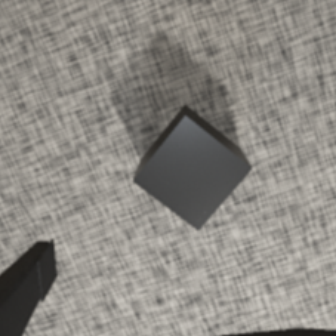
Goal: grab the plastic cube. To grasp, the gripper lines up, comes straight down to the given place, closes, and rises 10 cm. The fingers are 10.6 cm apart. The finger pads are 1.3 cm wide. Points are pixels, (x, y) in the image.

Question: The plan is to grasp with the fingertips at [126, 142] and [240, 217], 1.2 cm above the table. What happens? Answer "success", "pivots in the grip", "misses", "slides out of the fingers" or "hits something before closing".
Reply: success
